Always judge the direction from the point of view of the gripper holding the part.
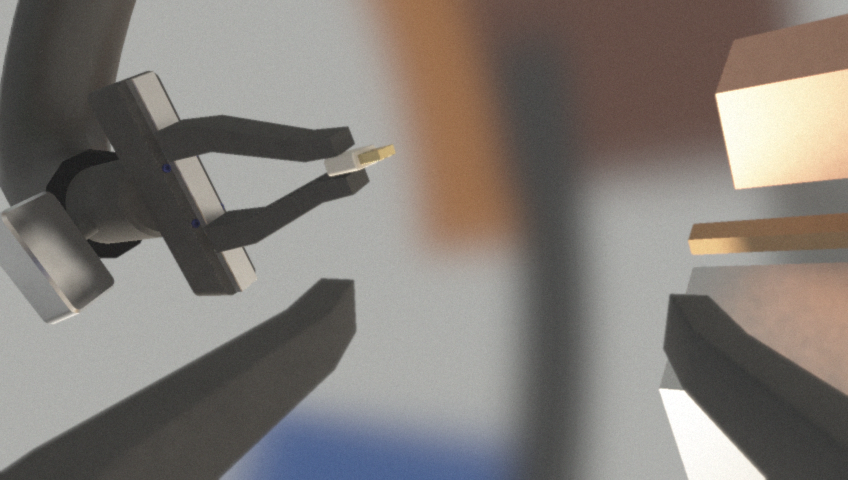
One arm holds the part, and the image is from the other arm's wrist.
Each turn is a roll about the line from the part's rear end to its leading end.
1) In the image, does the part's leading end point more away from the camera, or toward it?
toward
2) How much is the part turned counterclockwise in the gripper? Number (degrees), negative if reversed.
+9
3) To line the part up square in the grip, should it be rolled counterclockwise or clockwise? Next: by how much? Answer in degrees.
clockwise, 9°
